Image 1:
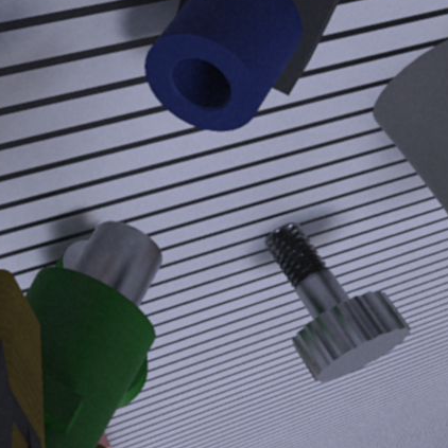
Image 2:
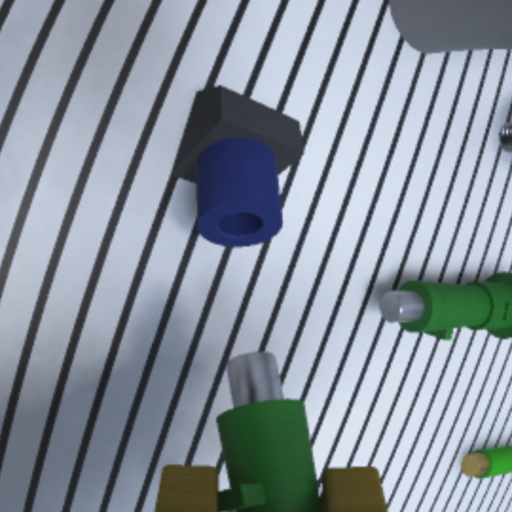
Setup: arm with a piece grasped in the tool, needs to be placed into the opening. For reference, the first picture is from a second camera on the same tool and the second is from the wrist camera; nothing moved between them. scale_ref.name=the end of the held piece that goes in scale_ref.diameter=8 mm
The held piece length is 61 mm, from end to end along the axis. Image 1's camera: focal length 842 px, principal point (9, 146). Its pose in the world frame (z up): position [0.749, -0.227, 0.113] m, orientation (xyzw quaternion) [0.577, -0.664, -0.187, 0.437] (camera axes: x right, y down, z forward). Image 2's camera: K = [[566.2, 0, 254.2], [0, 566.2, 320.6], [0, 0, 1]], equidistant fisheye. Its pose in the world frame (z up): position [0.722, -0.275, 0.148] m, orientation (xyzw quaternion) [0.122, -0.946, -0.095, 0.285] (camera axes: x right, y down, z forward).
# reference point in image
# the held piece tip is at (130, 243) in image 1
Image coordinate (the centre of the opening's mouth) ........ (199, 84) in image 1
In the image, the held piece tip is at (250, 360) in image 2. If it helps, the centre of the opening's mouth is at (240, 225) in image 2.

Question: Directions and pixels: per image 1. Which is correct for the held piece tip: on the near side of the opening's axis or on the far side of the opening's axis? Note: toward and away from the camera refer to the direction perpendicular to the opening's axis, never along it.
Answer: near side
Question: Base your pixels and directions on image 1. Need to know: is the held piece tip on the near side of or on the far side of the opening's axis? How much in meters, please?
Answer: 0.0035 m to the near side
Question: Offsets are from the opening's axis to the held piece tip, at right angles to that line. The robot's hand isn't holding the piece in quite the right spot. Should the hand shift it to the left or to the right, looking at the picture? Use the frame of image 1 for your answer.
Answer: It should shift it to the left.
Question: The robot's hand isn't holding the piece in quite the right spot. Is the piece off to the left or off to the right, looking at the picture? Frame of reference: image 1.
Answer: It's off to the right.
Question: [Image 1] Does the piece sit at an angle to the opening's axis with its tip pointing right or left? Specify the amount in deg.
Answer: 4 deg left
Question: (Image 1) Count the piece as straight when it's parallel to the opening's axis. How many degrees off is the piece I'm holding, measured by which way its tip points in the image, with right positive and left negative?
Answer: -4°
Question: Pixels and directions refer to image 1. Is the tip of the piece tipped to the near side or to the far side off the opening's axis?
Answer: near side
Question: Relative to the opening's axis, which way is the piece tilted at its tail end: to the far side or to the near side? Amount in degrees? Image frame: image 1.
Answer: 5 deg to the far side
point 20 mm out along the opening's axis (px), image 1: (126, 188)
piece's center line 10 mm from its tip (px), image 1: (88, 319)
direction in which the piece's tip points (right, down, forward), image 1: [0.50, -0.73, 0.47]
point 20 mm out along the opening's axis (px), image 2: (246, 324)
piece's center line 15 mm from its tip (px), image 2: (267, 453)
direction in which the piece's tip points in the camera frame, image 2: [-0.17, -0.91, 0.37]
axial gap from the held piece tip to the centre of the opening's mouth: 0.0281 m
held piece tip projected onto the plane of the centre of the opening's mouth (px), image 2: (240, 210)
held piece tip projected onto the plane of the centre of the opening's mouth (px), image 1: (235, 84)
